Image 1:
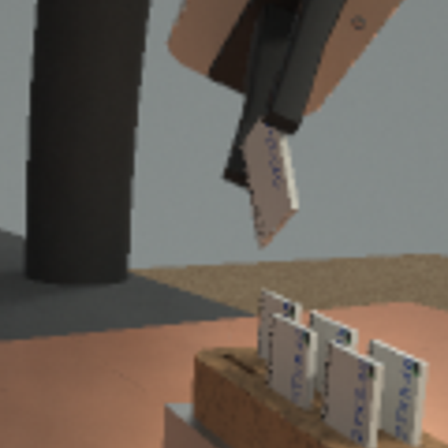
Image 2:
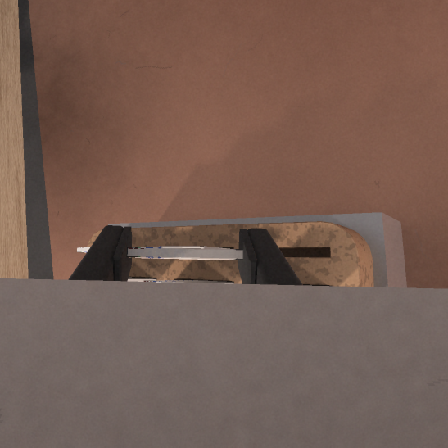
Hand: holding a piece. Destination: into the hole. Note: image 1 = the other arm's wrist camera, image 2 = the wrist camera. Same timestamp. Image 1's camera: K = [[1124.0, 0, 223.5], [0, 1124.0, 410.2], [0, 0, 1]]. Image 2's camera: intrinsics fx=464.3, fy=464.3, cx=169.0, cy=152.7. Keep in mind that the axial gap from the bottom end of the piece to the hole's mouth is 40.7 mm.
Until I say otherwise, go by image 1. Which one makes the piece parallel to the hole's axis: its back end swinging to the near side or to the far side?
Near side
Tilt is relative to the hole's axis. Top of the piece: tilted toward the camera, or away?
Away
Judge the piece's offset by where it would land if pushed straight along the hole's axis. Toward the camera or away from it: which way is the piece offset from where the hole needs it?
Toward
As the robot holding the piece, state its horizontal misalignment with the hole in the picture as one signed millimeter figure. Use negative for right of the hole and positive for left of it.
-8.2 mm
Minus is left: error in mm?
8.2 mm
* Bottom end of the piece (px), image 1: (278, 229)
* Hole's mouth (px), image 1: (240, 364)
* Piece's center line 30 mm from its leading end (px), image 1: (260, 129)
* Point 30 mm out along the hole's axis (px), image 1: (246, 260)
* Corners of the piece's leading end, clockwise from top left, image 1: (292, 208), (299, 209), (264, 248), (257, 248)
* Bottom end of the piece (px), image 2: (184, 255)
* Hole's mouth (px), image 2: (291, 252)
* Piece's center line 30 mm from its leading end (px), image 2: (184, 253)
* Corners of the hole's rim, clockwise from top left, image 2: (255, 247), (329, 247), (330, 257), (255, 256)
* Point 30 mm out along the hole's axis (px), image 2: (250, 247)
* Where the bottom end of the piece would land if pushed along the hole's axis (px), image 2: (250, 259)
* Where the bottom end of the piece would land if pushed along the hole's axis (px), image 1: (268, 376)
